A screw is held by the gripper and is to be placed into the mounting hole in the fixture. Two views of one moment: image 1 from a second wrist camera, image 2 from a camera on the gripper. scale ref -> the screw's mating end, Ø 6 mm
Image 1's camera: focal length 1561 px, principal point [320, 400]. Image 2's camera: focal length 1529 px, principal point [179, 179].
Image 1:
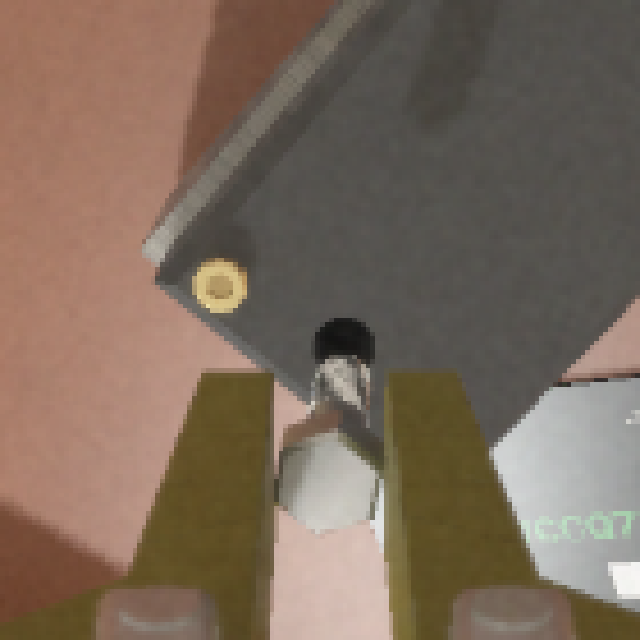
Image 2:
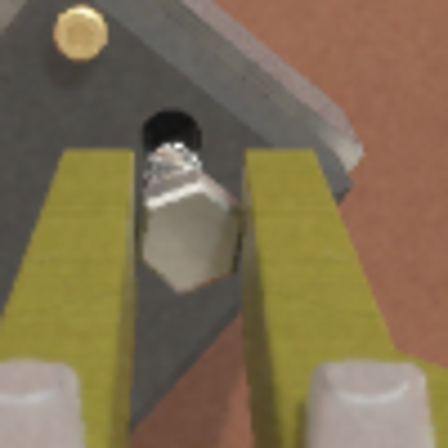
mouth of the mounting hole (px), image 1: [344, 347]
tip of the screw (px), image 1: [343, 381]
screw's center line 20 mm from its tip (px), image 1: [330, 468]
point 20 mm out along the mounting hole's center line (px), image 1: [339, 418]
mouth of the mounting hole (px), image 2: [171, 138]
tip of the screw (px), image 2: [172, 171]
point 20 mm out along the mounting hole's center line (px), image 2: [177, 194]
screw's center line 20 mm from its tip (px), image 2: [188, 227]
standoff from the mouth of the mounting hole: 11.0 mm
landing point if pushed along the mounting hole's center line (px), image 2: [169, 141]
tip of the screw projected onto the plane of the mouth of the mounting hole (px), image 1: [346, 344]
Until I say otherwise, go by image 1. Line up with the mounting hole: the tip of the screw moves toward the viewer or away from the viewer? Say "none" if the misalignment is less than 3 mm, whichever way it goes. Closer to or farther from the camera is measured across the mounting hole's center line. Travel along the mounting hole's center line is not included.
none
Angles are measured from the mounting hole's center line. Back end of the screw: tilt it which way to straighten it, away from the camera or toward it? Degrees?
Toward the camera, 2°
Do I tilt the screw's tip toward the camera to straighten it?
No.
